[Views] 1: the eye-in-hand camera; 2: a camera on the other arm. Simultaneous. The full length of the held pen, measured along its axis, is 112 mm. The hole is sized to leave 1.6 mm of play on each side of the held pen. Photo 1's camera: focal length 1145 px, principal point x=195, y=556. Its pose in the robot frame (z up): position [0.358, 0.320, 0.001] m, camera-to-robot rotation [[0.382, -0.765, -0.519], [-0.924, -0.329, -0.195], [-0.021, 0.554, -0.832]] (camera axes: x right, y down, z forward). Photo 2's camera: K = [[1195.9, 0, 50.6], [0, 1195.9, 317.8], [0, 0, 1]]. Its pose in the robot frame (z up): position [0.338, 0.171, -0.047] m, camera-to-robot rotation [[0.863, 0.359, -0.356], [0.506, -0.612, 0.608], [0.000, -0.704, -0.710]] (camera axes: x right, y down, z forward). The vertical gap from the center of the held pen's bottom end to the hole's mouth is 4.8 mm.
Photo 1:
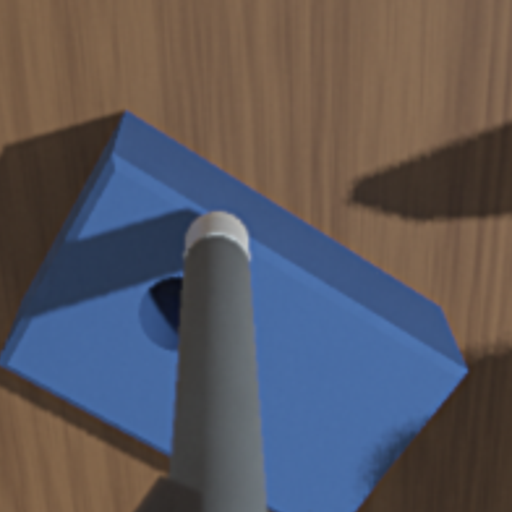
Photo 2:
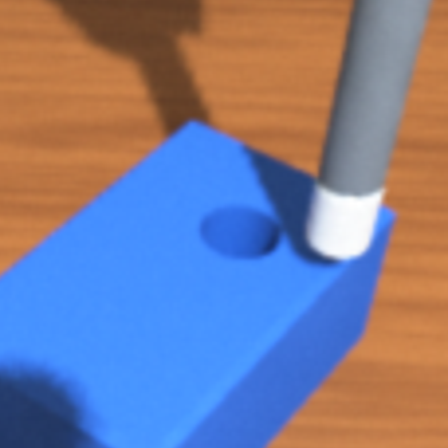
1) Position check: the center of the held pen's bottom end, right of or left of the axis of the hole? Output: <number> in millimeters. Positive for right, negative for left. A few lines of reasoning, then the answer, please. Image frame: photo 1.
Leading end at x=216, y=240, hole at x=178, y=314
Gap along the axis ≈ 4.8 mm
Pushed straight in, it lands at x=217, y=229
Its miss has a component of 33.4 px right
Scale that way ≈ 6.73 px/mm
Offset = 33.4 / 6.73 = 5.0 mm
Answer: 5.0
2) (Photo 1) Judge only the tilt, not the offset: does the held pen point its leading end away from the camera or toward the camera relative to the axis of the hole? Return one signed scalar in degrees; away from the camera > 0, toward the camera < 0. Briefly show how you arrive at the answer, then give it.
If it were straight, the held pen would be seen about 18° from end-on
It's seen about 18° from end-on
Its back end leans 18 - 18 = 0°
Answer: 0
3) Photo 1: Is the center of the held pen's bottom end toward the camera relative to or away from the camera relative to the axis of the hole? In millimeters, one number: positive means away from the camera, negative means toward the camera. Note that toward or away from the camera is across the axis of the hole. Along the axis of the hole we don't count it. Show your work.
Photo 1: leading end at x=216, y=240, hole at x=178, y=314
Photo 2: leading end at x=336, y=241, hole at x=240, y=232
Let g be the gap along the axis, d the offset away from photo 1's camera, and s the offset to the right in photo 1
s ≈ 5.0 mm
In photo 1 it looks -10.8 mm out along the axis: 0.37 g + 0.93 d - 0.03 s = -10.8
In photo 2 it looks 0.6 mm out along the axis: 0.76 g - 0.01 d - 0.65 s = 0.6
Solving: g = 4.9 mm, d = -13.4 mm
Answer: -13.4
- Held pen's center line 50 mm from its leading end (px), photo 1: x=216, y=392
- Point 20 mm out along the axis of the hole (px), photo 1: x=173, y=369
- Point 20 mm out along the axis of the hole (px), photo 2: x=256, y=121
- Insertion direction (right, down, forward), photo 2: [0.00, 0.70, 0.71]
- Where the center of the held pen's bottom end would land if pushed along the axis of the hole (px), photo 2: x=330, y=266
